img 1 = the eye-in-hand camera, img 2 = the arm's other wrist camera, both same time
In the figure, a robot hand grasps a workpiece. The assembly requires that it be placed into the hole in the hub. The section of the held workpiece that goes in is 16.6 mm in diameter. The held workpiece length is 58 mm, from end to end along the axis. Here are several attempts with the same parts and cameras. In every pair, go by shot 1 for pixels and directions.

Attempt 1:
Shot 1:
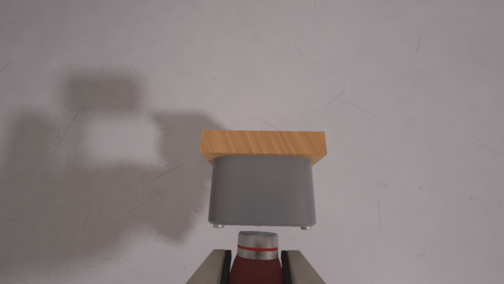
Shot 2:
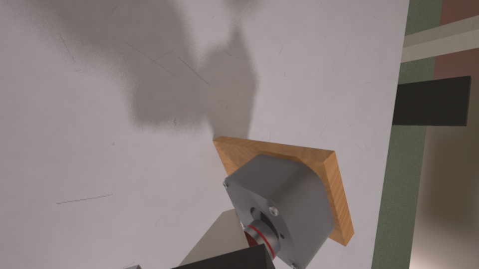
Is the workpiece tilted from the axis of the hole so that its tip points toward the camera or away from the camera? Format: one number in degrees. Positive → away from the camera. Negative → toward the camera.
1
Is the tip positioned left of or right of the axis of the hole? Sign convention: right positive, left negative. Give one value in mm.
-0.1
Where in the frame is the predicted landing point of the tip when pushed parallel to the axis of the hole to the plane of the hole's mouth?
(258, 223)
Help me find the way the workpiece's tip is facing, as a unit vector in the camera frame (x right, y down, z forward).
[0.05, -0.94, 0.35]

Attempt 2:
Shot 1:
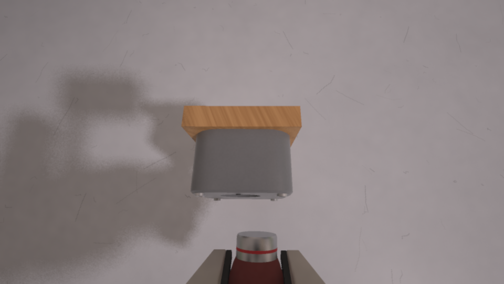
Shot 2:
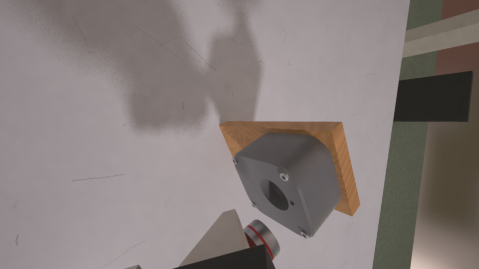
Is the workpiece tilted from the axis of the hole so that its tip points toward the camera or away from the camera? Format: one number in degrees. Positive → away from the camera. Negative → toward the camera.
-3
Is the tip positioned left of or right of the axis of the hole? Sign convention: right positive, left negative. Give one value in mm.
7.5
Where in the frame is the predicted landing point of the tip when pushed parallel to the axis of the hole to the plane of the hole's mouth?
(256, 194)
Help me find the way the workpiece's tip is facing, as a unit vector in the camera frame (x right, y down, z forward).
[0.02, -0.96, 0.29]

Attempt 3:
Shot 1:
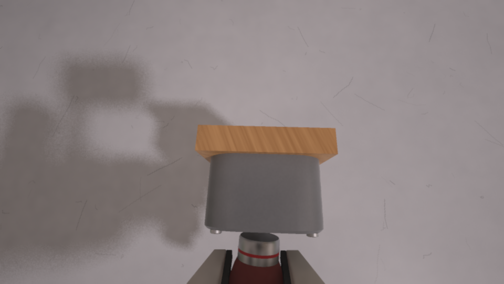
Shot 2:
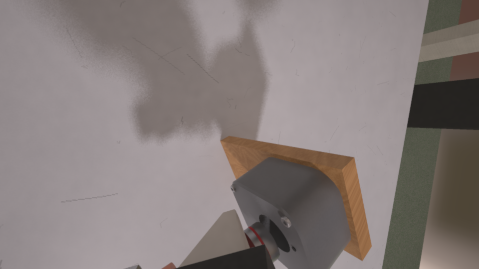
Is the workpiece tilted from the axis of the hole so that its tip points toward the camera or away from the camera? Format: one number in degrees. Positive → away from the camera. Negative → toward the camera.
-5
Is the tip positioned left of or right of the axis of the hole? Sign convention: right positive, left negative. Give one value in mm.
0.0
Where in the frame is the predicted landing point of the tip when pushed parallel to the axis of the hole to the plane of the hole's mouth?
(259, 226)
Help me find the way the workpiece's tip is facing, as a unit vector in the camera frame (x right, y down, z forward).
[0.09, -0.97, 0.21]

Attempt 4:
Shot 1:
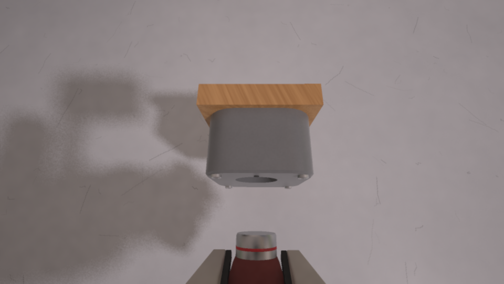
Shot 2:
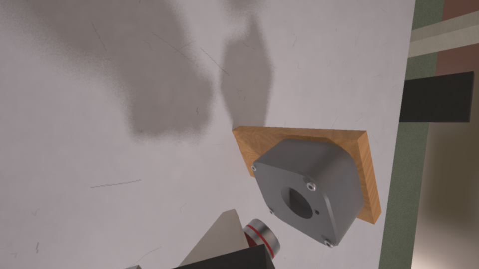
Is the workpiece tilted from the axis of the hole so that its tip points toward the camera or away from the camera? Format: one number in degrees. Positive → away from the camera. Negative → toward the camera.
0
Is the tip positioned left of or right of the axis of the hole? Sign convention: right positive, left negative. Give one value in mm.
0.0
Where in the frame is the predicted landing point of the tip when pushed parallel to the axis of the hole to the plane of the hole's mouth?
(256, 180)
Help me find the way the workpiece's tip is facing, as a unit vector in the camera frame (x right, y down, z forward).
[0.01, -0.94, 0.34]
